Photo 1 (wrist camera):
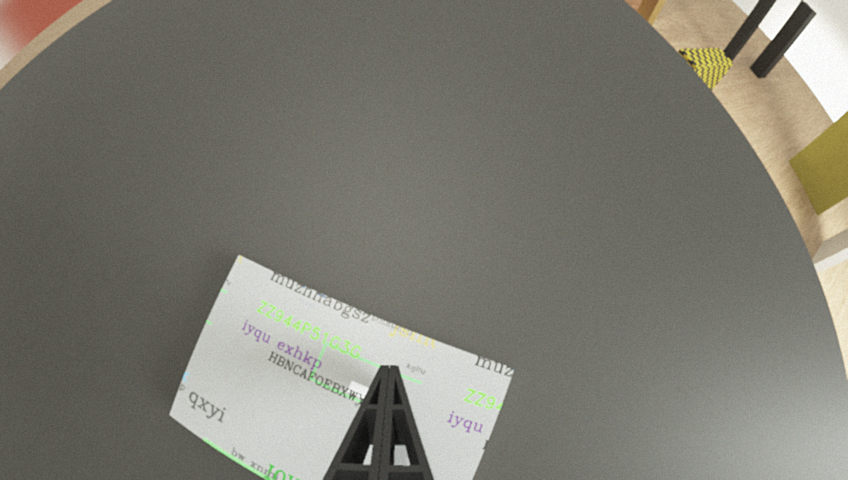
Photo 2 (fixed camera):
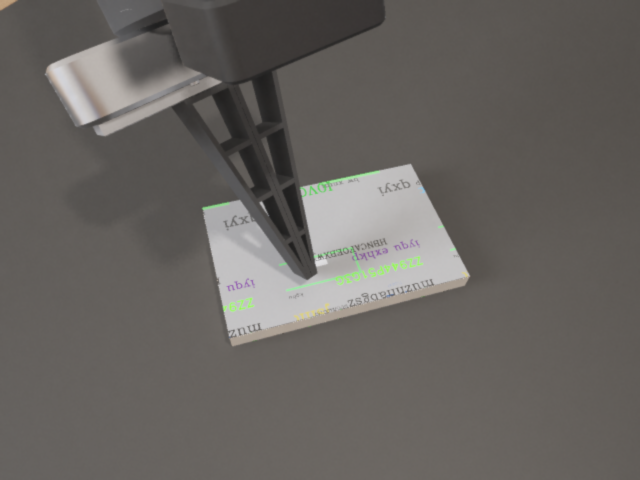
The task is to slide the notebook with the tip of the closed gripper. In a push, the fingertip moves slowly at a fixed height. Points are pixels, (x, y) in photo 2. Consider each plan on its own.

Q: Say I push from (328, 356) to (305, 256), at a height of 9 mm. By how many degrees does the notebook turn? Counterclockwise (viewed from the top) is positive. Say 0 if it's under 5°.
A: -23

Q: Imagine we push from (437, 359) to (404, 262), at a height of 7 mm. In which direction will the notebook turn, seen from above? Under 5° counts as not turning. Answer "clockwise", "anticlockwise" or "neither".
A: anticlockwise

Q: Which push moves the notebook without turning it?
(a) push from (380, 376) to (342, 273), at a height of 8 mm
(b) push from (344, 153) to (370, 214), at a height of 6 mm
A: (a)

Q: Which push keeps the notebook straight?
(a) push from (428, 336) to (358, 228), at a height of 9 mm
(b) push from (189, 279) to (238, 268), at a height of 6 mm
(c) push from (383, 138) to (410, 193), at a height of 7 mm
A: (b)
